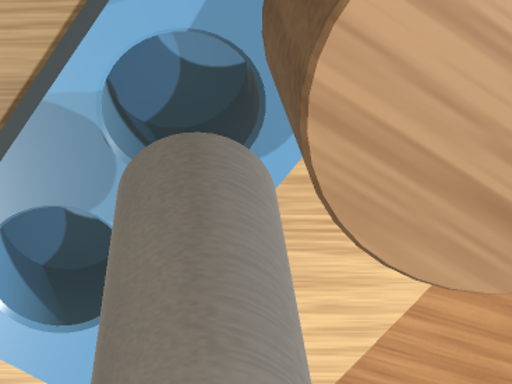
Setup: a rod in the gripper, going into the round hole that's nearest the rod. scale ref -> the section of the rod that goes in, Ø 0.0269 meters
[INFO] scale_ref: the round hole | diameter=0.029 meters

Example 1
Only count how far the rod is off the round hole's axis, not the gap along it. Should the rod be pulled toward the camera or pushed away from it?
pulled
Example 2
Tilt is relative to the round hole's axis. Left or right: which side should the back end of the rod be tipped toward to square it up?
Right
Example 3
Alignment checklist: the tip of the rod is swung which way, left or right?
right
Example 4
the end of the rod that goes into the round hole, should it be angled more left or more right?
left
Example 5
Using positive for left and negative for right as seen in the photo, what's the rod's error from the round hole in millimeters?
-0.9 mm
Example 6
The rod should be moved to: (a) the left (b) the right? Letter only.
a
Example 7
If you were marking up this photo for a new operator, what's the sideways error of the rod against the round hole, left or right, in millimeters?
Right, 0.9 mm
